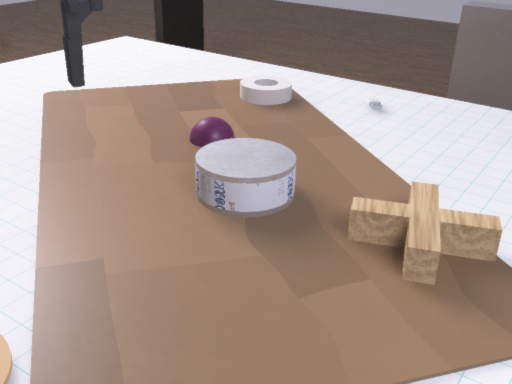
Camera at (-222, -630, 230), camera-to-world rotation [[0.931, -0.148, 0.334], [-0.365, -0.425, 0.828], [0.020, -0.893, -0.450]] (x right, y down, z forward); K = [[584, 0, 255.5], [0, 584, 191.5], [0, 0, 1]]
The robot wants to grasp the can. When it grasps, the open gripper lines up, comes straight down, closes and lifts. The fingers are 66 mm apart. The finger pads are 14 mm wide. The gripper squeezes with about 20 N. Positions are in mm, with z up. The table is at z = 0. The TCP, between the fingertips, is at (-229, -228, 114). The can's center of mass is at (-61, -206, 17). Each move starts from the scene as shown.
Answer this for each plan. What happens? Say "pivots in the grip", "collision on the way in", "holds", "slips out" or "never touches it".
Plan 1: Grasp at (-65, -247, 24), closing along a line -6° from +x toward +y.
slips out
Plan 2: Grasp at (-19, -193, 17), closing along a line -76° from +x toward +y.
slips out
